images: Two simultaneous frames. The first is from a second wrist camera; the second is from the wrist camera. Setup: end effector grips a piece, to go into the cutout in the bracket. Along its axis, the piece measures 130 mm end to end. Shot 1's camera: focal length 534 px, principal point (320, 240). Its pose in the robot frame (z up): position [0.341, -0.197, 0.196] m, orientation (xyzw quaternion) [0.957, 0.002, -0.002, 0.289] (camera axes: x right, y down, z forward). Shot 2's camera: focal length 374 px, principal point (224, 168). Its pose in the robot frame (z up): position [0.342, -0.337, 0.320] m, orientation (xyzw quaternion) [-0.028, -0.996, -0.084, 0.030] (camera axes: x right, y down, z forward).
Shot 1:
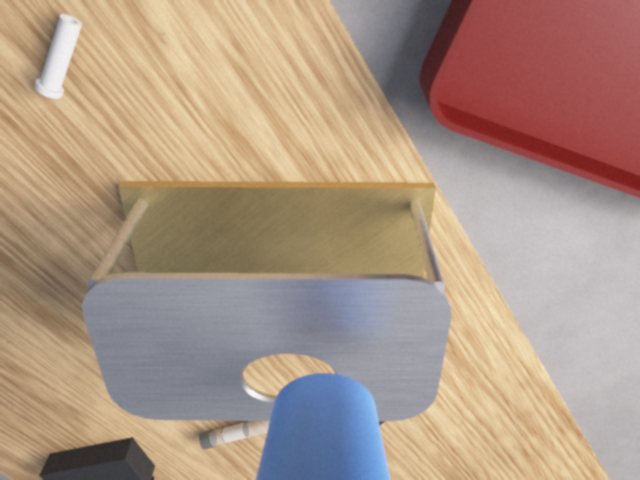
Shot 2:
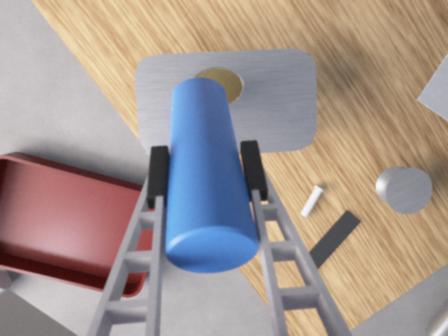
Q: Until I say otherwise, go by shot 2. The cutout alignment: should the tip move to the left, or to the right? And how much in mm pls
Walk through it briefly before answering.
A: Tip at (199, 95), cutout at (217, 87)
Gap along the axis ≈ 16.0 mm
Pushed straight in, it lands at (199, 95)
Its miss has a component of 18.5 px to the left
Scale that way ≈ 1.48 px/mm
Offset = 18.5 / 1.48 = 12.5 mm
Final answer: 12.5 mm right

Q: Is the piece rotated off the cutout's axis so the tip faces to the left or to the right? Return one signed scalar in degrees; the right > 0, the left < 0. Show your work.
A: Tip at (199, 95)
50 mm back along its center line: (202, 136)
If it were straight, that would be at (198, 92)
The difference has a component of 3.4 px to the right
At about 1.94 px/mm, that's 3.4 / 1.94 = 1.8 mm
Its tail end leans asin(1.8 / 50) = 2° that way, so its tip points to the left
Final answer: -2

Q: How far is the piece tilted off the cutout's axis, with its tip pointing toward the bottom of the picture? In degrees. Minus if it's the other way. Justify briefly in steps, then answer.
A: Tip at (199, 95)
50 mm back along its center line: (202, 136)
If it were straight, that would be at (198, 92)
The difference has a component of 44.3 px toward the bottom of the picture
At about 1.96 px/mm, that's 44.3 / 1.96 = 22.6 mm
Its tail end leans asin(22.6 / 50) = 27° that way, so its tip points toward the top of the picture
Final answer: -27

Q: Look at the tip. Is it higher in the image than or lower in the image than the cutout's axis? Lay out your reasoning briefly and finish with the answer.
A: Tip at (199, 95), cutout at (217, 87)
Gap along the axis ≈ 16.0 mm
Pushed straight in, it lands at (199, 95)
Its miss has a component of 8.6 px toward the bottom of the picture
Scale that way ≈ 1.51 px/mm
Offset = 8.6 / 1.51 = 5.7 mm
Final answer: lower

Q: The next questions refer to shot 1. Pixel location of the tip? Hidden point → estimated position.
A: (324, 406)

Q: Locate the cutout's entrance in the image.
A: (289, 380)

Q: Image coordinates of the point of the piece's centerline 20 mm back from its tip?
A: (323, 435)

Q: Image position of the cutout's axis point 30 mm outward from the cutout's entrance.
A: (284, 452)

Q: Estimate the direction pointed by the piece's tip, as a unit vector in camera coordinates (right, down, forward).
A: [0.02, -0.12, 0.99]

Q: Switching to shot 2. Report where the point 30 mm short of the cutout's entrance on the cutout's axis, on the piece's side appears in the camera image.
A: (219, 84)

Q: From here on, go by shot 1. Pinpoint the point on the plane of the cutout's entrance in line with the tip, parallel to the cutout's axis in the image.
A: (324, 370)

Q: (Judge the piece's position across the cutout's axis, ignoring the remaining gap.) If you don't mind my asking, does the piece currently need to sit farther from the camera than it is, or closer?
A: farther

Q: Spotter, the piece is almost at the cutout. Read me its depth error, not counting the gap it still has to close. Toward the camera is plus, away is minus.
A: +5.5 mm
